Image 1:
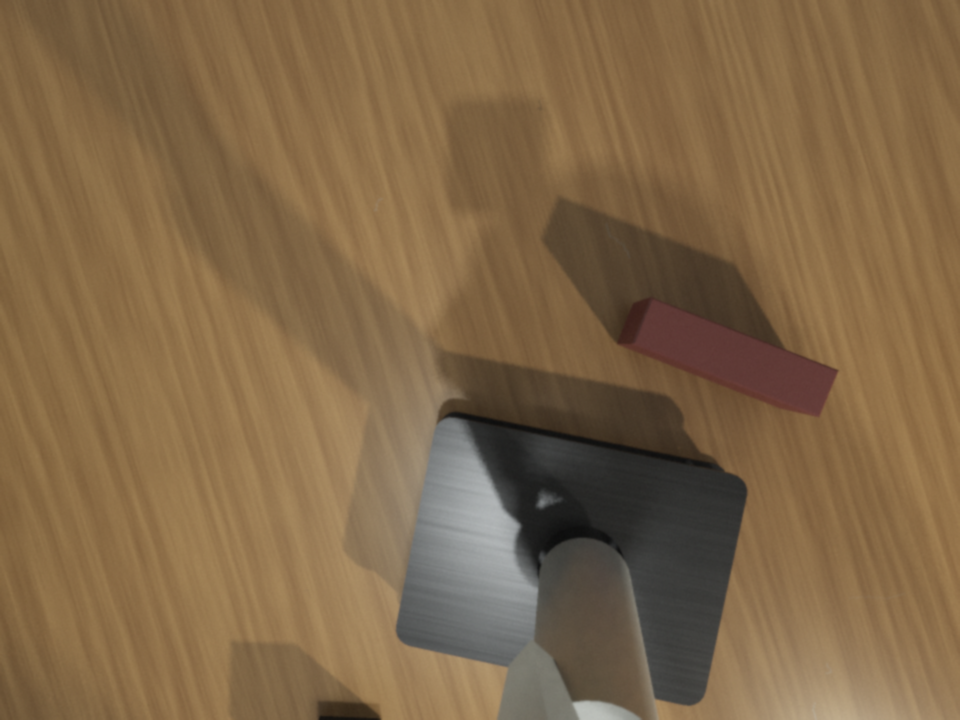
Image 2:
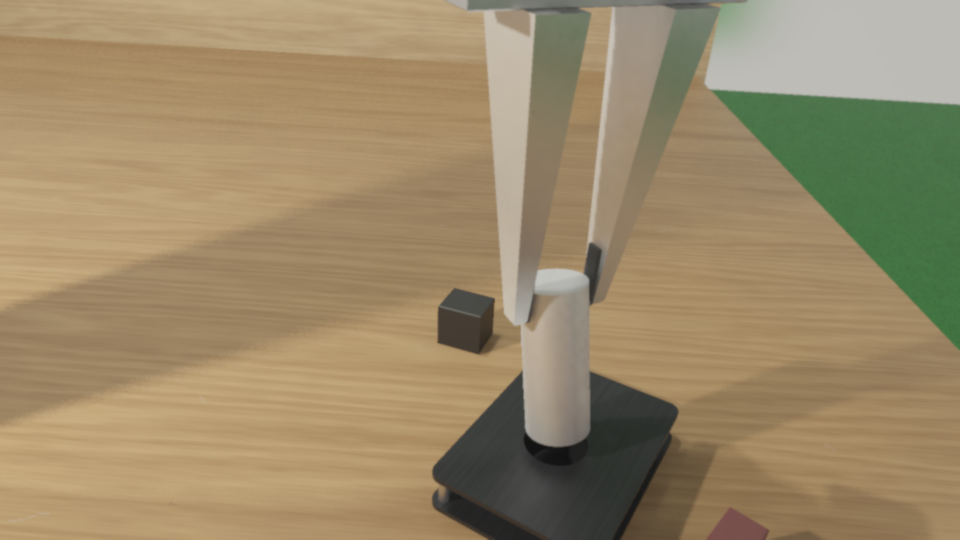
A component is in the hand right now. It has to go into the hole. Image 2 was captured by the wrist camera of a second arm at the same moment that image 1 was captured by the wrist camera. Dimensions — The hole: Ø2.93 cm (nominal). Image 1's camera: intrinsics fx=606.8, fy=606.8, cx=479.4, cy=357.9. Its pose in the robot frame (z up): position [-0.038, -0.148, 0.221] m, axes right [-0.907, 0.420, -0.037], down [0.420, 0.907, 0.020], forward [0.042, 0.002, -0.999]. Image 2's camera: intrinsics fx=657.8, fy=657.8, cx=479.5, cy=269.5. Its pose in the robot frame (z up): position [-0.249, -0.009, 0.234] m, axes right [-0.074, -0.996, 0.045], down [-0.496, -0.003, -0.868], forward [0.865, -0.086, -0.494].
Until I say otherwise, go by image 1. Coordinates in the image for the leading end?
(584, 580)
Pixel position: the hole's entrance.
(581, 569)
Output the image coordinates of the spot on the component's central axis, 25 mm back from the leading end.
(587, 627)
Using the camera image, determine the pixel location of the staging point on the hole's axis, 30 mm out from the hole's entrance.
(595, 608)
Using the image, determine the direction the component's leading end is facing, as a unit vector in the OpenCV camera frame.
[0.14, -0.17, 0.98]
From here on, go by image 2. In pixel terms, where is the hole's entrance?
(555, 441)
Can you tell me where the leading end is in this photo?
(557, 427)
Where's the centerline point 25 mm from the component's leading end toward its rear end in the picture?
(556, 378)
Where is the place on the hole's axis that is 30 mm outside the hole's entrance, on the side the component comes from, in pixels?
(562, 390)
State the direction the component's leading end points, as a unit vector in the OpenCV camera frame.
[0.06, 0.93, 0.36]
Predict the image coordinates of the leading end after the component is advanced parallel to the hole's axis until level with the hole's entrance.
(555, 441)
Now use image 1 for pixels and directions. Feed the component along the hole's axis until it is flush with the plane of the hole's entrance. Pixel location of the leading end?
(580, 569)
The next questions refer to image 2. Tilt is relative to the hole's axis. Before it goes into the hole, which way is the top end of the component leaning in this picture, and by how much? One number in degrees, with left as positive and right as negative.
8°
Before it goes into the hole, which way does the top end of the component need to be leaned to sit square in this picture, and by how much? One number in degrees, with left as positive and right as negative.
-8°
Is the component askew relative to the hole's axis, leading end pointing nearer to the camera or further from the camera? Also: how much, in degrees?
7 degrees nearer
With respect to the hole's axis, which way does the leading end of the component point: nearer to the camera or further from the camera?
nearer
